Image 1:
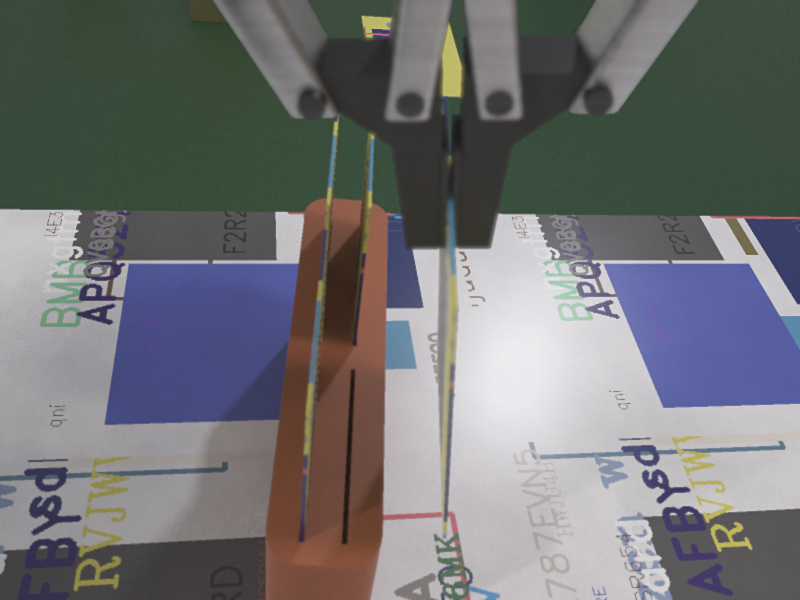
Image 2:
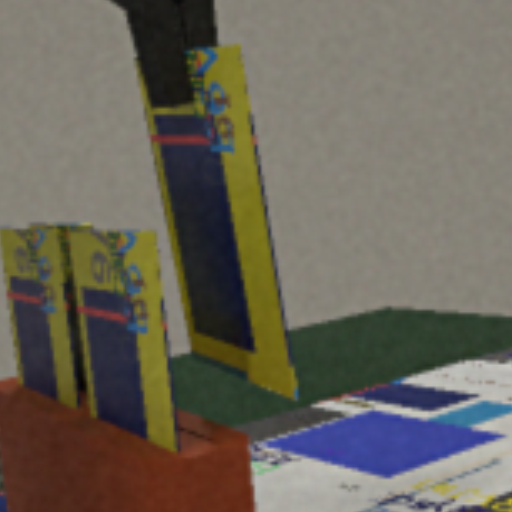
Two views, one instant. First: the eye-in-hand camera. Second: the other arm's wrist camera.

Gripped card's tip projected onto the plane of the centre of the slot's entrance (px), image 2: (244, 406)
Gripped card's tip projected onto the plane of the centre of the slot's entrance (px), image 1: (436, 456)
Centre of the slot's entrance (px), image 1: (349, 449)
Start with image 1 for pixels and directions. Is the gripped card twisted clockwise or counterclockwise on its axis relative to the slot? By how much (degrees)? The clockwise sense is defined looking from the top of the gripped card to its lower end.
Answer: 0°
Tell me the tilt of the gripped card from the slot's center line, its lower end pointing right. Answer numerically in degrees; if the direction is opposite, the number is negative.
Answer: 7
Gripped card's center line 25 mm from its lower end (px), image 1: (443, 384)
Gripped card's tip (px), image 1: (441, 439)
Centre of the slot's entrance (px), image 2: (167, 423)
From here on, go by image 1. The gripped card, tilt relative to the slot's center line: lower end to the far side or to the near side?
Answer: Far side
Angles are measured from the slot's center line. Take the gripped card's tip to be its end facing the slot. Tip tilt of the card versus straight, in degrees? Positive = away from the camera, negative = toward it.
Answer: +6°
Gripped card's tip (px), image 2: (241, 377)
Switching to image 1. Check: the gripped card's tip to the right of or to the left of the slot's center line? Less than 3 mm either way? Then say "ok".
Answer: Right
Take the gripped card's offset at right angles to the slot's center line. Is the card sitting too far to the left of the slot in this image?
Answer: No
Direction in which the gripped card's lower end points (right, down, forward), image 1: [0.02, 0.64, 0.77]
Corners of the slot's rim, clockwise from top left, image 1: (350, 371), (355, 371), (347, 540), (341, 540)
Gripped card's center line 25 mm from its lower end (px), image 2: (225, 288)
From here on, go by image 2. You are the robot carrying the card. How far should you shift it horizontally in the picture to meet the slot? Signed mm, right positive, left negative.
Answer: -20.9 mm
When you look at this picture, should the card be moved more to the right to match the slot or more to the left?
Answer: left
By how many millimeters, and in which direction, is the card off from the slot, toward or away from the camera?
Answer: 10.0 mm away from the camera
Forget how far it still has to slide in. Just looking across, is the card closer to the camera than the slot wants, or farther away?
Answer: farther away
